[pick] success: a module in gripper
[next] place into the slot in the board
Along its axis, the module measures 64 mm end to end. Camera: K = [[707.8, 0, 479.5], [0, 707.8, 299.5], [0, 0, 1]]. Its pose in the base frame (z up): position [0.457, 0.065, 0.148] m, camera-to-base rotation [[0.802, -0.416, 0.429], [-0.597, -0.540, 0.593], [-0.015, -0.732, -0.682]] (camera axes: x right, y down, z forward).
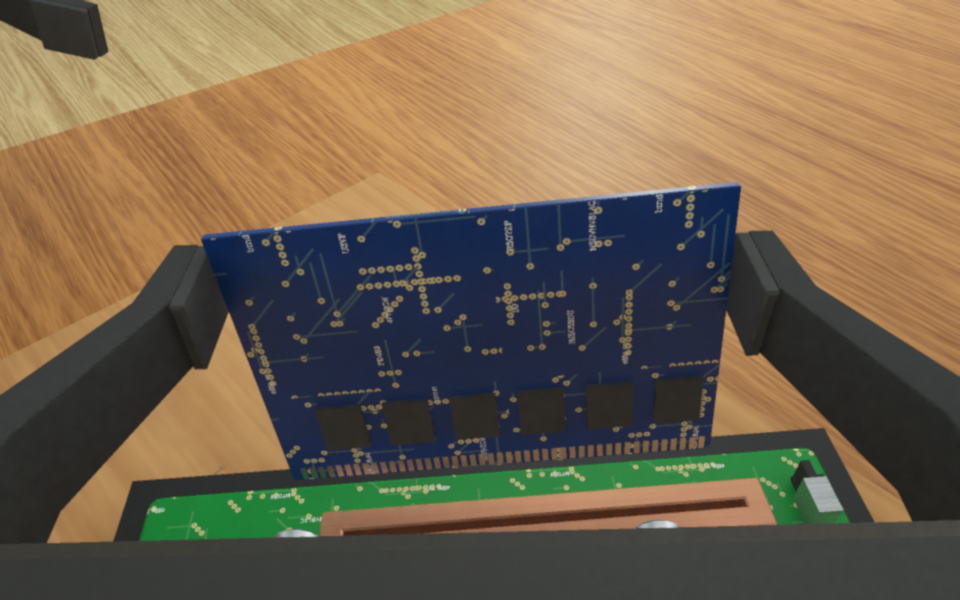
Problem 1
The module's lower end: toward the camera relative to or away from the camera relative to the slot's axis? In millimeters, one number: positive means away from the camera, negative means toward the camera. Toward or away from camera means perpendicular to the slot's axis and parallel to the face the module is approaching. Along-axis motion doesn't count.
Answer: 5
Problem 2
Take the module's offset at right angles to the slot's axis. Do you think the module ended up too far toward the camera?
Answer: No
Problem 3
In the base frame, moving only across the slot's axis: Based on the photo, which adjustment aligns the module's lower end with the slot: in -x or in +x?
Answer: +x
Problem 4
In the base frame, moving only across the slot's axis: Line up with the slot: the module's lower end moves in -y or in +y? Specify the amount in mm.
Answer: -y, 12 mm
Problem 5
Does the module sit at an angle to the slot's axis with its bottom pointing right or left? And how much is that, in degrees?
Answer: Right, 6°
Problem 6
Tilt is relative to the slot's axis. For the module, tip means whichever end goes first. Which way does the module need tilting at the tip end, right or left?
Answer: Left
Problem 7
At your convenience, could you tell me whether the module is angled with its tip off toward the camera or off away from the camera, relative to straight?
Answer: Toward
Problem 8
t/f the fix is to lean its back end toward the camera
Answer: true
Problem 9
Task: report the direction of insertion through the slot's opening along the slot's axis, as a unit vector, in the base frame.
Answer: [0.00, 0.00, -1.00]
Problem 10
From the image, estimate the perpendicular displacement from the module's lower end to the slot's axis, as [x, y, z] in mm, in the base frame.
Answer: [5.0, -11.7, 0.0]
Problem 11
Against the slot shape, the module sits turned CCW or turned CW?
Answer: CW
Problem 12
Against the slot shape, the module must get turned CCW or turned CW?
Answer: CCW
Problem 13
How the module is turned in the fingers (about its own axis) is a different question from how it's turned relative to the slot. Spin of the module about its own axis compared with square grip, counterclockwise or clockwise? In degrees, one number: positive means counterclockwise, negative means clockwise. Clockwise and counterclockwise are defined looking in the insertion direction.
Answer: 0
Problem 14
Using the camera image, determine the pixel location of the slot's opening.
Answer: [547, 517]
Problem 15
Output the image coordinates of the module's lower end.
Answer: [498, 462]
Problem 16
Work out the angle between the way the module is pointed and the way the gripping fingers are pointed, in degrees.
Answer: 95°
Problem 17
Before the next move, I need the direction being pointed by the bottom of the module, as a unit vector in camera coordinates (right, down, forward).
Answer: [0.10, 0.81, 0.58]
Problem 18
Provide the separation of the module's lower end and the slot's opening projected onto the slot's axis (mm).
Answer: 13 mm
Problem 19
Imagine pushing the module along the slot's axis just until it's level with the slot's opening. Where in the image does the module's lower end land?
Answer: [498, 493]
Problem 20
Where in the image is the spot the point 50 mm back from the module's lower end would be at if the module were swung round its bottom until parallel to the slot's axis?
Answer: [499, 298]
